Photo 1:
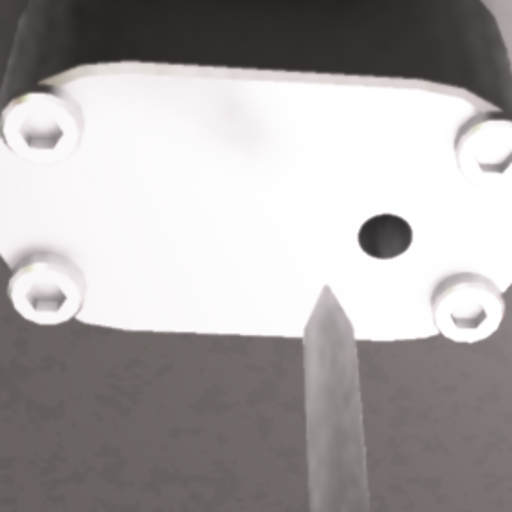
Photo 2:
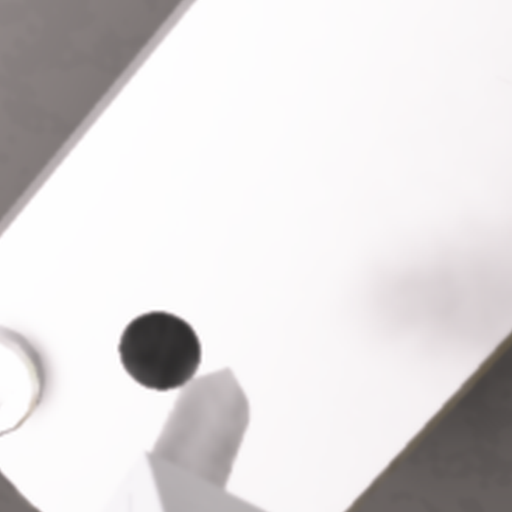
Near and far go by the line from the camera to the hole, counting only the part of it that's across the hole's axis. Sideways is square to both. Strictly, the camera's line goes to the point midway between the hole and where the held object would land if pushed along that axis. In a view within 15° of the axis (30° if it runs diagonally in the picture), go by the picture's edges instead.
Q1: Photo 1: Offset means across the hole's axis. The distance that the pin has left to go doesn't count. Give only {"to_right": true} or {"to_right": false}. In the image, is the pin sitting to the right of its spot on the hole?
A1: {"to_right": false}
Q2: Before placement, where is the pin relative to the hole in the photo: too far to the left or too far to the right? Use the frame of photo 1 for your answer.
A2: It's too far to the left.
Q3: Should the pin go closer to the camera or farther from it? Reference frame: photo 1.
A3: Farther
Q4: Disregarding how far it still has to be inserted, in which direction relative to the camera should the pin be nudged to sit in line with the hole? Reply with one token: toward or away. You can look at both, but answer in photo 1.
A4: away
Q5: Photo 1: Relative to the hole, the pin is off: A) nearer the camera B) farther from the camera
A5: A
